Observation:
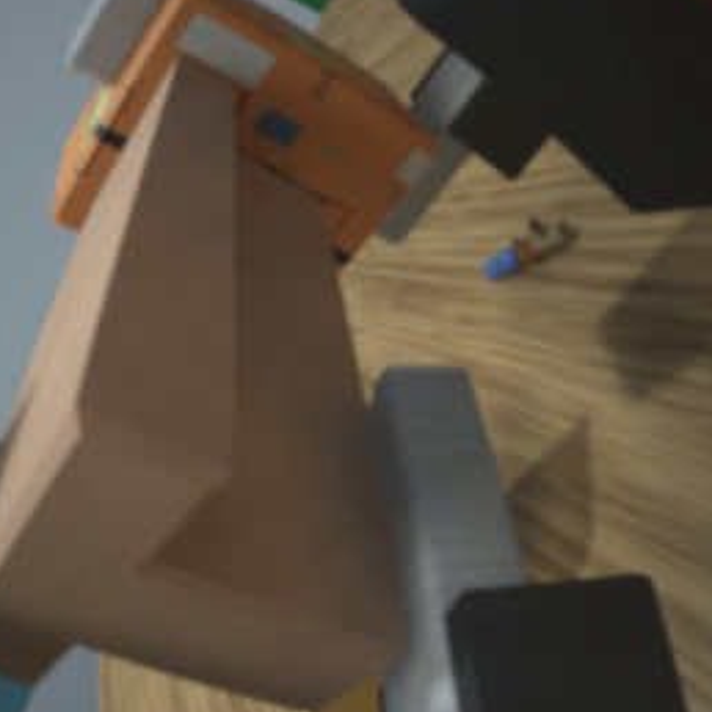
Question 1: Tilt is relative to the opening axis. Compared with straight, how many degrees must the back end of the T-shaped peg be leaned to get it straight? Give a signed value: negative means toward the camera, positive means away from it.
+5°

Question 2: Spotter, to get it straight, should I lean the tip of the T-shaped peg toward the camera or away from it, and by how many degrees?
Toward the camera, 5°

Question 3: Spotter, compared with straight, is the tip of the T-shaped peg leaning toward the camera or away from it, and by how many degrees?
Away from the camera, 5°

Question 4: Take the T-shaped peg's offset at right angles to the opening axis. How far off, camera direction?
4.1 mm too close to the camera.

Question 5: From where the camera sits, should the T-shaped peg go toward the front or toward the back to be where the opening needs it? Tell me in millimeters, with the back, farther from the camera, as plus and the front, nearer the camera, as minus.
+4.1 mm

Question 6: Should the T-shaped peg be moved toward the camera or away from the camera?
away from the camera

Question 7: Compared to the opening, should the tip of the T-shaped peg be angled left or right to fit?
Left.
